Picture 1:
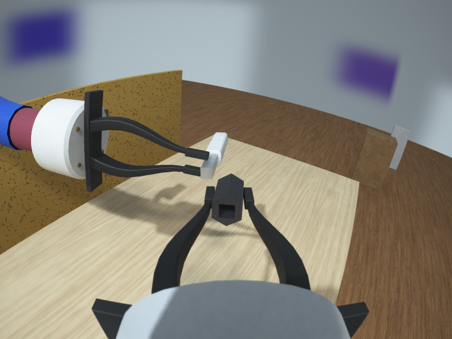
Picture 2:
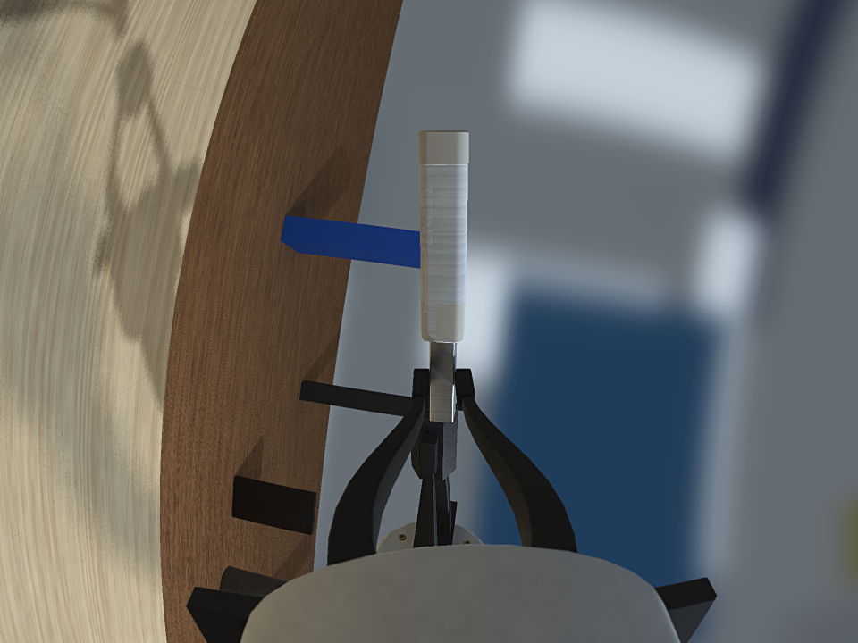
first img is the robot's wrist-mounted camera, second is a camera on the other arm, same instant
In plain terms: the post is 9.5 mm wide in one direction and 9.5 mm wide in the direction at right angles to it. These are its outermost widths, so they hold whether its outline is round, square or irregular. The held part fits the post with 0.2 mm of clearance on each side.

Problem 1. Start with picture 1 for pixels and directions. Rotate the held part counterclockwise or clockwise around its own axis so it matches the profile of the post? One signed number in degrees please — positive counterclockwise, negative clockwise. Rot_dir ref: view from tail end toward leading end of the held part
1

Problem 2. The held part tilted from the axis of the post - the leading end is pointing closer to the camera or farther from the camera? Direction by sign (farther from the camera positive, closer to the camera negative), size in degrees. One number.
0

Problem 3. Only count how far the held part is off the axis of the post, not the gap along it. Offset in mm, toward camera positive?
-1.5 mm

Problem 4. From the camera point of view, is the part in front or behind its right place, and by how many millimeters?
Behind, 1.5 mm

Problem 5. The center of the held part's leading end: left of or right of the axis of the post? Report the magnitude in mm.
Right, 20.5 mm

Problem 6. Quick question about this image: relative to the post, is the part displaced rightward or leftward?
It's displaced rightward.
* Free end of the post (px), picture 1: (206,173)
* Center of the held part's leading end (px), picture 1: (230,186)
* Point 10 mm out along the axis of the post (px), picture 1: (204,178)
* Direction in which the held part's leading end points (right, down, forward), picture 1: [0.08, -0.36, 0.93]
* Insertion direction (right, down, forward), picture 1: [0.08, -0.36, 0.93]
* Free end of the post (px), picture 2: (442,415)
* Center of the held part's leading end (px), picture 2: (433,405)
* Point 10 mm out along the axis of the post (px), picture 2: (442,435)
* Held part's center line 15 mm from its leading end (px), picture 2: (433,432)
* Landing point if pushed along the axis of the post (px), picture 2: (433,389)
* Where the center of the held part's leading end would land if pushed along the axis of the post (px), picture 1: (231,182)
